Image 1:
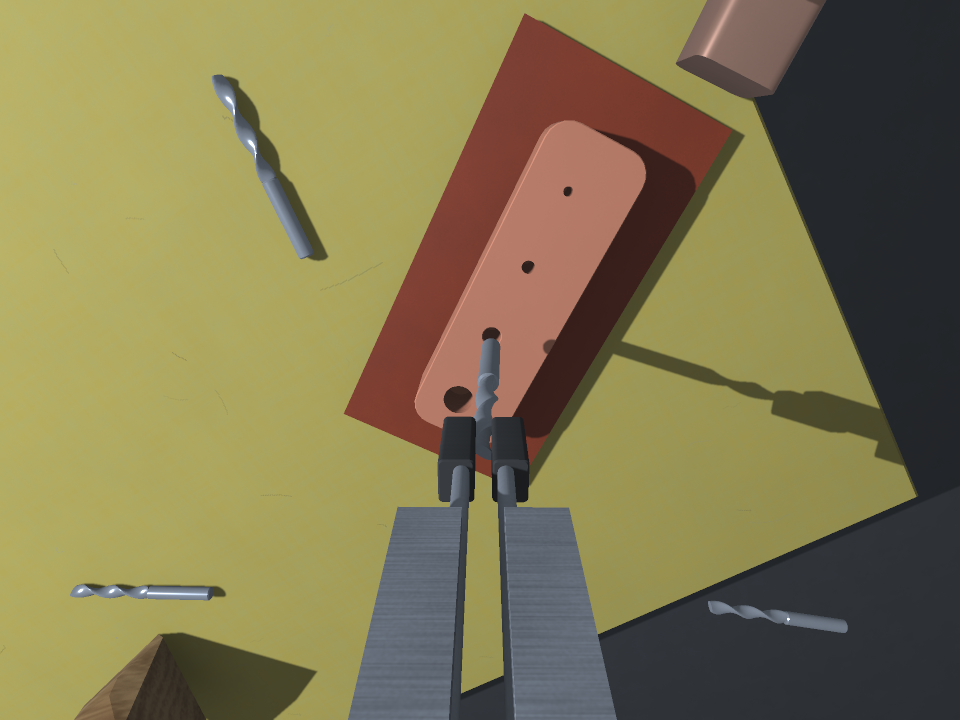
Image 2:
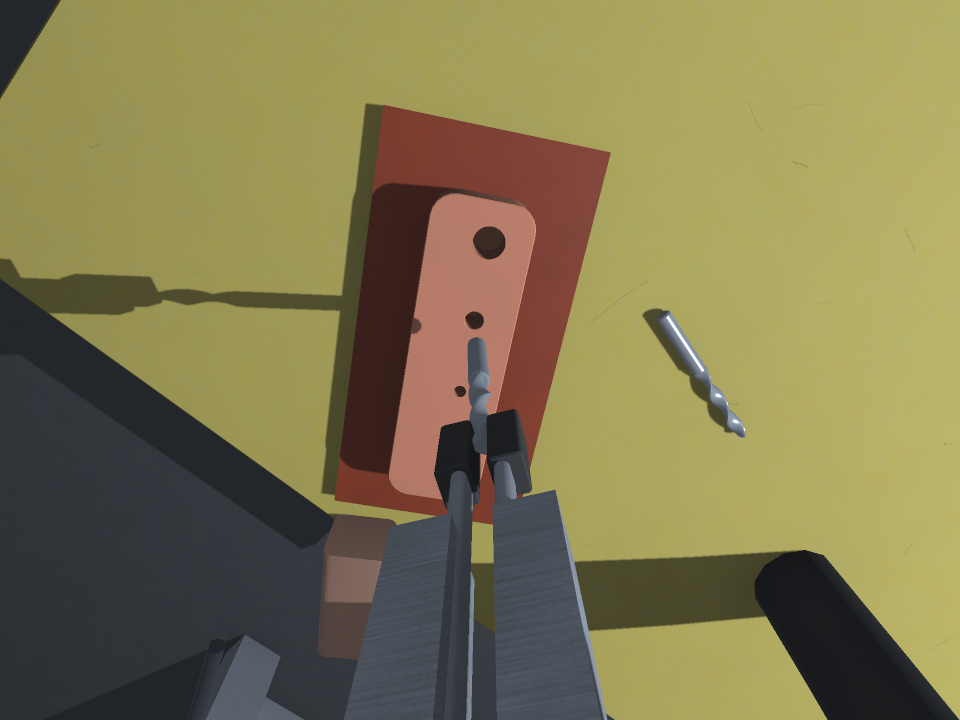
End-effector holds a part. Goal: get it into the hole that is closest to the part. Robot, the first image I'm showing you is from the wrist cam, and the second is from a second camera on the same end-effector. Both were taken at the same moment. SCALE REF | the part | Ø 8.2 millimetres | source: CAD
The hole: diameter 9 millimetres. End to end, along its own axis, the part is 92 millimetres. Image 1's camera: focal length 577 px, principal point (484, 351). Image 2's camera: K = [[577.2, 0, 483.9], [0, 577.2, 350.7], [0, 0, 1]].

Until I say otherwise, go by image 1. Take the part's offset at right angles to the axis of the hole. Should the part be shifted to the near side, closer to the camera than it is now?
No

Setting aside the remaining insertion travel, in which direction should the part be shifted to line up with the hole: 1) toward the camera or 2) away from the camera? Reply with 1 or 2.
2
